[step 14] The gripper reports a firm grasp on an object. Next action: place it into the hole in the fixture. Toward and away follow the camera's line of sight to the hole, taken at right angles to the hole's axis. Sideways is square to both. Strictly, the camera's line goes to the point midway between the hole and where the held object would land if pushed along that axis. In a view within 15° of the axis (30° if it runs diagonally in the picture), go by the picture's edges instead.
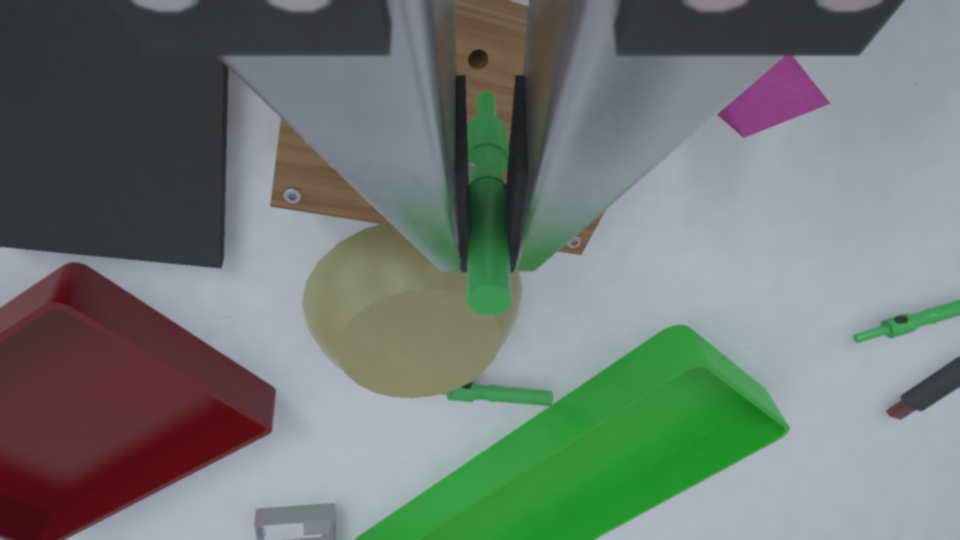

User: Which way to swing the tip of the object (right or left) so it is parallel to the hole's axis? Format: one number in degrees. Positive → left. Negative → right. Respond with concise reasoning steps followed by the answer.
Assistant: Tip at [485, 99]
50 mm back along its center line: [488, 237]
If it were straight, that would be at [533, 227]
The difference has a component of 45.7 px left
At about 5.6 px/mm, that's 45.7 / 5.6 = 8.2 mm
Its rear end leans asin(8.2 / 50) = 9° that way, so its tip points right
Answer: 9

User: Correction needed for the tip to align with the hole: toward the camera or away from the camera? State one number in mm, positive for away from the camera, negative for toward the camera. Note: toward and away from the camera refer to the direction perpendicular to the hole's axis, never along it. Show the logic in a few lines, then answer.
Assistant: Tip at [485, 99], hole at [478, 59]
Gap along the axis ≈ 11.5 mm
Pushed straight in, it lands at [478, 78]
Its miss has a component of 17.5 px away from the camera
Scale that way ≈ 3.8 px/mm
Offset = 17.5 / 3.8 = 4.6 mm
Answer: -4.6

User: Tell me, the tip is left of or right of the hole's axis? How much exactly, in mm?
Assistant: 1.7 mm left

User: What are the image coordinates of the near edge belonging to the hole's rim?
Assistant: [474, 50]

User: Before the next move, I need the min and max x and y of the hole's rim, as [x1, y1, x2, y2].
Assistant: [467, 49, 488, 69]

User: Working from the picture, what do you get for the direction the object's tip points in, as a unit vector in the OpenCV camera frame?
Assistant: [0.00, -0.70, 0.71]
